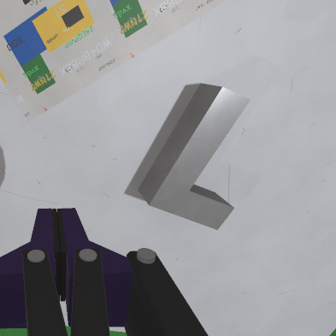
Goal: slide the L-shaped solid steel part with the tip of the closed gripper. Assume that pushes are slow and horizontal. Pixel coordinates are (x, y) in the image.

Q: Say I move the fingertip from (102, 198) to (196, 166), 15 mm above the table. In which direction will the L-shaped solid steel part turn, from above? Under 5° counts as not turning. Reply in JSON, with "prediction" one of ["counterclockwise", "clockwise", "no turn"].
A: {"prediction": "counterclockwise"}
